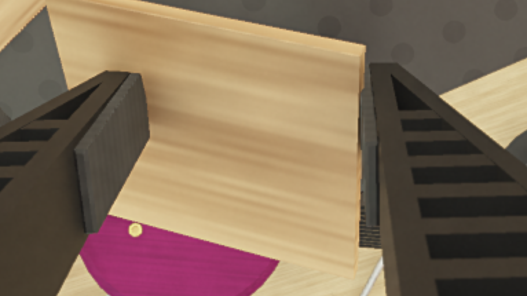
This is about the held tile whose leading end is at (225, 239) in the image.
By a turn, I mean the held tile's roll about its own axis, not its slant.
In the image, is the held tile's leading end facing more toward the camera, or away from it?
away
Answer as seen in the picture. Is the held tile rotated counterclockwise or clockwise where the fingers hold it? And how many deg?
clockwise, 18°
